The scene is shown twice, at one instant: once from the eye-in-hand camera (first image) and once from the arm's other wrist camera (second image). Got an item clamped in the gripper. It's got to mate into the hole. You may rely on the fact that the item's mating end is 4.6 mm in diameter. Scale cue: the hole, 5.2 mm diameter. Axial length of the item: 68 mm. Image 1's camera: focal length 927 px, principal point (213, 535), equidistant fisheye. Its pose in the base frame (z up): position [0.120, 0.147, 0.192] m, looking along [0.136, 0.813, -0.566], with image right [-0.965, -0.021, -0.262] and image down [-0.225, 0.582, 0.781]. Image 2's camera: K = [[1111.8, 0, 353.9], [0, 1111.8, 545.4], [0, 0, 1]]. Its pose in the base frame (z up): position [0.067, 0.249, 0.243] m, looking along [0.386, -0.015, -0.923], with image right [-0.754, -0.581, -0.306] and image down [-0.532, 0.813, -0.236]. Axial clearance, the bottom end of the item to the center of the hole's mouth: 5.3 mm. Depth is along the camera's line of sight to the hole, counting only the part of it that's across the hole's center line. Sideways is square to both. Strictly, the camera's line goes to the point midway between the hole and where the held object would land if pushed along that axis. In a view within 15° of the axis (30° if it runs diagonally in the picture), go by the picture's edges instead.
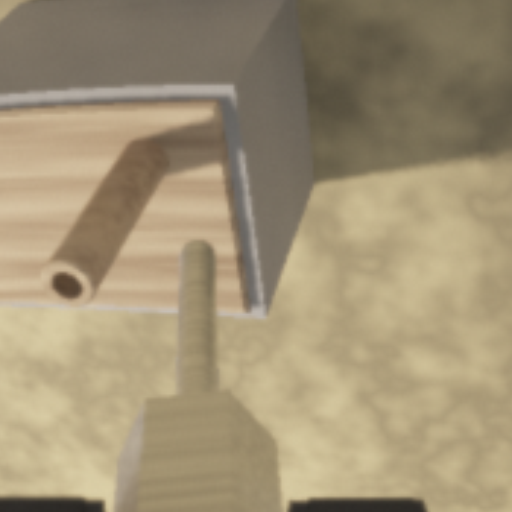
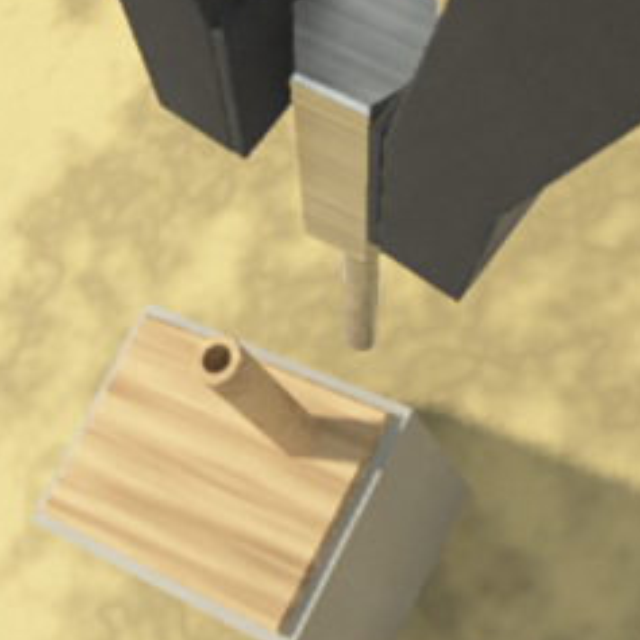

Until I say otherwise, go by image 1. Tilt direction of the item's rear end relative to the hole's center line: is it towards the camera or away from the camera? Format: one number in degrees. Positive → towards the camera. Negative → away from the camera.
15

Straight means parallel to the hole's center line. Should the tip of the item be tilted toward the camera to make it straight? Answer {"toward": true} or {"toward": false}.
{"toward": true}

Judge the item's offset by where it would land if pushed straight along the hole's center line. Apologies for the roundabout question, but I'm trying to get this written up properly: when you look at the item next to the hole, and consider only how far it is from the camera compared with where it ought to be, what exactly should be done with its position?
Move it farther from the camera

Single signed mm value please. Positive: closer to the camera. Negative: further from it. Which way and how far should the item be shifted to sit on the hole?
-21.7

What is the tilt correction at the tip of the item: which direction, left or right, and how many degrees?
Right, 10°

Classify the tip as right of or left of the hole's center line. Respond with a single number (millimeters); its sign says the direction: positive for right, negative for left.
14.0

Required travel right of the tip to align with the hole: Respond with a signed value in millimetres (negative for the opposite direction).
-14.0
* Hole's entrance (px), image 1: (66, 285)
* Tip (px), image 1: (198, 255)
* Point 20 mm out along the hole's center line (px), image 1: (13, 376)
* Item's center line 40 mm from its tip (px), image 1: (196, 453)
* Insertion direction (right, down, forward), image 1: [0.26, -0.78, 0.57]
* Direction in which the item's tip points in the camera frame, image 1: [-0.01, -0.71, 0.70]
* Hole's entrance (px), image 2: (216, 358)
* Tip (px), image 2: (360, 337)
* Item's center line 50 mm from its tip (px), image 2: (362, 148)
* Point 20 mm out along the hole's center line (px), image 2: (158, 304)
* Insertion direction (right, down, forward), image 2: [0.31, 0.24, 0.92]
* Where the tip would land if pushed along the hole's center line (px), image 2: (370, 351)
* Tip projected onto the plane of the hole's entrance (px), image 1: (208, 232)
